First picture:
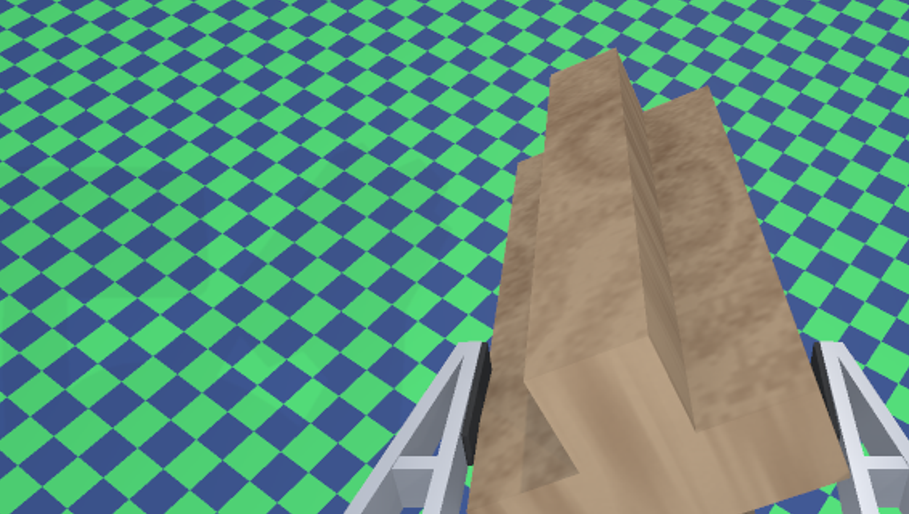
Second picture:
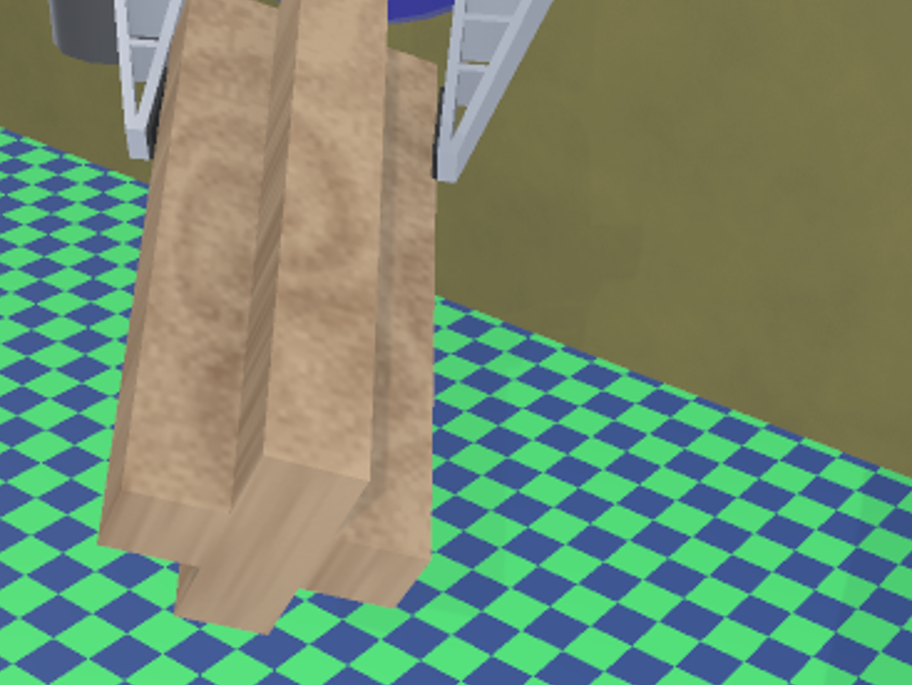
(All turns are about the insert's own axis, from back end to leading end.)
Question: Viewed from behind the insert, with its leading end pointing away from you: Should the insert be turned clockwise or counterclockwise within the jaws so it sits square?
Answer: Clockwise

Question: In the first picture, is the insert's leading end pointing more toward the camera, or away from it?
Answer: Away
